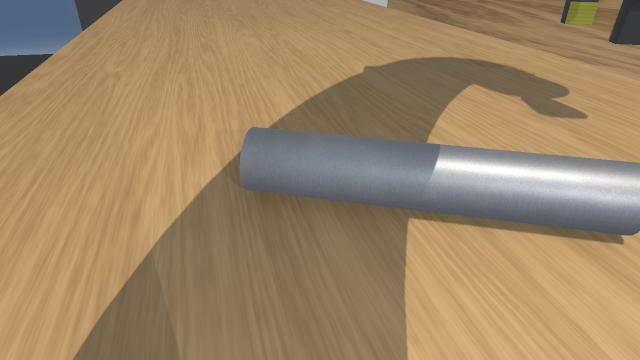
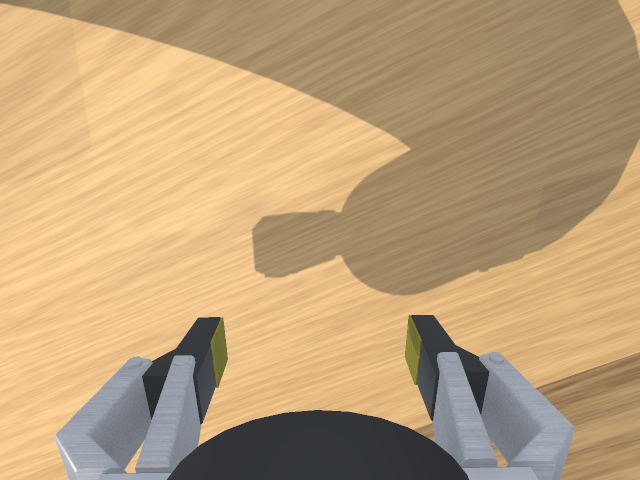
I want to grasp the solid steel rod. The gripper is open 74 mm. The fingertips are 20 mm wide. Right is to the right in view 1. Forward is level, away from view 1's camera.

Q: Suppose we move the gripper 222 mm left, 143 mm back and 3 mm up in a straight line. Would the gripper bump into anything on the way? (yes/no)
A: no
